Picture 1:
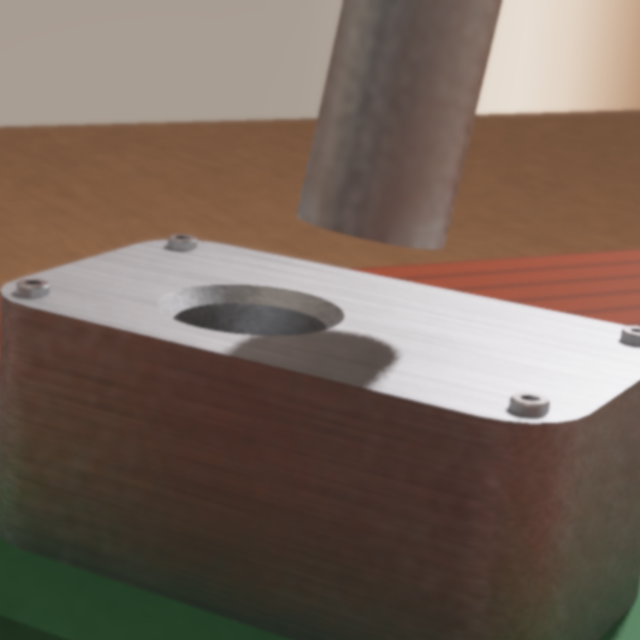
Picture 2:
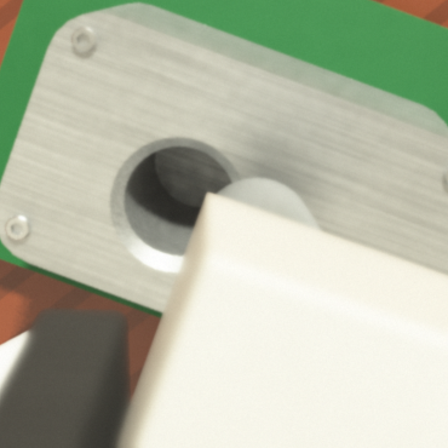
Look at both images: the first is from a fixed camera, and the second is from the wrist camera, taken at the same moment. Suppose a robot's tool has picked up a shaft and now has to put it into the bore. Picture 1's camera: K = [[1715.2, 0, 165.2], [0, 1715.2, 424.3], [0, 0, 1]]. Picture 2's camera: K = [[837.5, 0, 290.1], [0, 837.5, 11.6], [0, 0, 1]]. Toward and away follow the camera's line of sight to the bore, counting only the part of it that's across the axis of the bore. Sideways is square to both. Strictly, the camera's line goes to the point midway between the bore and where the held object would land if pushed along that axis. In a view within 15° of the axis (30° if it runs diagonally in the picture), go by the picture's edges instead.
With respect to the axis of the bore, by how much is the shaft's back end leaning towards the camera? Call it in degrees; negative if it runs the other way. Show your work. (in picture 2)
Tip at (255, 236)
50 mm back along its center line: (284, 348)
If it were straight, that would be at (222, 407)
The difference has a component of 73.3 px nearer to the camera
At about 10.04 px/mm, that's 73.3 / 10.04 = 7.3 mm
Its back end leans asin(7.3 / 50) = 8° that way, so its tip points further from the camera
So: 8
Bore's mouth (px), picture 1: (250, 308)
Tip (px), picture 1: (369, 230)
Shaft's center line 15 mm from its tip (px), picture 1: (398, 106)
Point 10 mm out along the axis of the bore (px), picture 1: (256, 230)
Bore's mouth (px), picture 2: (177, 204)
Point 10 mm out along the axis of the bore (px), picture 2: (168, 223)
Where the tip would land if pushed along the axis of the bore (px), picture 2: (260, 213)
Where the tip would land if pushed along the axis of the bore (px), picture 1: (361, 324)
